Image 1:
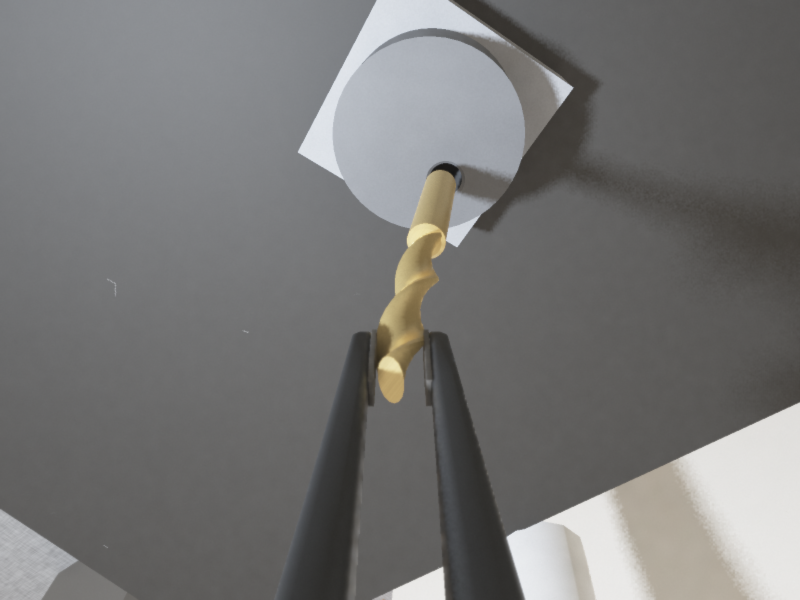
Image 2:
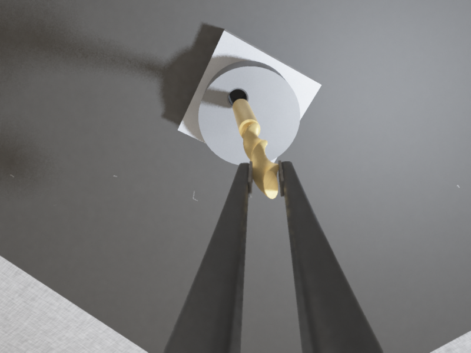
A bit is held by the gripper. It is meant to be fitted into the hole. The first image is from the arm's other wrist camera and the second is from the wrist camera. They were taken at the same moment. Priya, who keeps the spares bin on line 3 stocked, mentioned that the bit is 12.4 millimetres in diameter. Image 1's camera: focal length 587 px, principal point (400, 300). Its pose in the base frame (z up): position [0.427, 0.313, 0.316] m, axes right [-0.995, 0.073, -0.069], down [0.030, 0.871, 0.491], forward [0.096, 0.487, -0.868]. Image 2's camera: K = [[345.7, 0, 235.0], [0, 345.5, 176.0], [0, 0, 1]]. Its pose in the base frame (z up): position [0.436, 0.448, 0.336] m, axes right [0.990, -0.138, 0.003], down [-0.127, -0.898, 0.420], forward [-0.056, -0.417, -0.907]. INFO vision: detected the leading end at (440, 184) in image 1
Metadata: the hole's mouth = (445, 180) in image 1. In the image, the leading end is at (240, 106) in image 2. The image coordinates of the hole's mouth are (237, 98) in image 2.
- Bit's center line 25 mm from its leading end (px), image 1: (435, 206)
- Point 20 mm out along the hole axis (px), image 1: (445, 195)
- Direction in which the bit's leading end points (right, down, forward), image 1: [0.14, -0.49, 0.86]
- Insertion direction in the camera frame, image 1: [0.07, -0.49, 0.87]
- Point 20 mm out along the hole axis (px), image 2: (237, 104)
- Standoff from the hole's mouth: 14.5 mm
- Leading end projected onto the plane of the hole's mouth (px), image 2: (240, 102)
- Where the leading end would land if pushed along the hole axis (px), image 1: (441, 173)
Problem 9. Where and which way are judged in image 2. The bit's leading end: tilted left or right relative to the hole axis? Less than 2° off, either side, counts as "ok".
Left
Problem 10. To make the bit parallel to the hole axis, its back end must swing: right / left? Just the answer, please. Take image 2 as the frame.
Left
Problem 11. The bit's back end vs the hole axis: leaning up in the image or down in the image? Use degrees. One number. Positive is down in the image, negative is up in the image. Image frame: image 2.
0
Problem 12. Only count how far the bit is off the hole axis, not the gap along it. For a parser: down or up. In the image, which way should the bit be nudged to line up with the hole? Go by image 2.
up
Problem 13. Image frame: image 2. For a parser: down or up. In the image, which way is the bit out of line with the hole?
down
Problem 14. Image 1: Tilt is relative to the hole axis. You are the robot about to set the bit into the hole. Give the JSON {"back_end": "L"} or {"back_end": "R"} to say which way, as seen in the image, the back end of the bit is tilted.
{"back_end": "L"}
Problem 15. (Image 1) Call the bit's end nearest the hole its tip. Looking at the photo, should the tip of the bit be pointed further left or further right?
It should be pointed further left.
